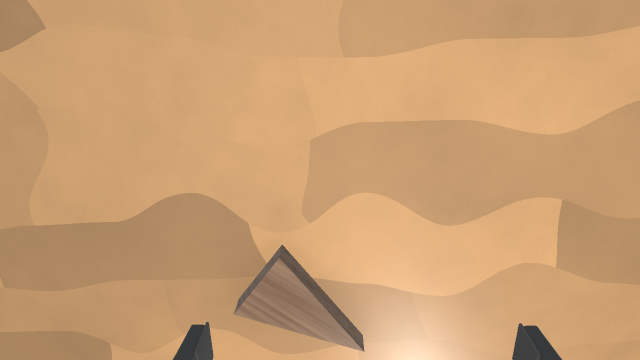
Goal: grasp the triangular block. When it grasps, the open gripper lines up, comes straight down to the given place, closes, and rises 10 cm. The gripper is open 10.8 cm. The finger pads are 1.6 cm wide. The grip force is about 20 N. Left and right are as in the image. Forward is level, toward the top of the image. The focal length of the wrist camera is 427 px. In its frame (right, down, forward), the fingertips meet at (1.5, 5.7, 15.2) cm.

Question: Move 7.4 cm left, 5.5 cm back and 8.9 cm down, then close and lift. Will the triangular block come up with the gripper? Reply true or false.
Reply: false

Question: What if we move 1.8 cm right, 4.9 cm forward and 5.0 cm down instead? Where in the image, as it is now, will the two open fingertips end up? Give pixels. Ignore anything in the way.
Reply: (272, 165) and (529, 163)
